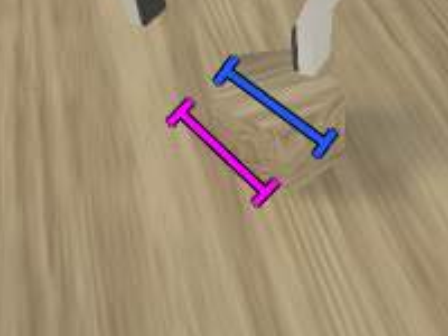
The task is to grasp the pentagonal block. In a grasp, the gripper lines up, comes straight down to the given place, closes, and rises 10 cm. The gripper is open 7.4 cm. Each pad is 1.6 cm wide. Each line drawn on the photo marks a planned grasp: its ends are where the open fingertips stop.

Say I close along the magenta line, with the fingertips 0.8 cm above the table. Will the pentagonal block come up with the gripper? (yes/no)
no
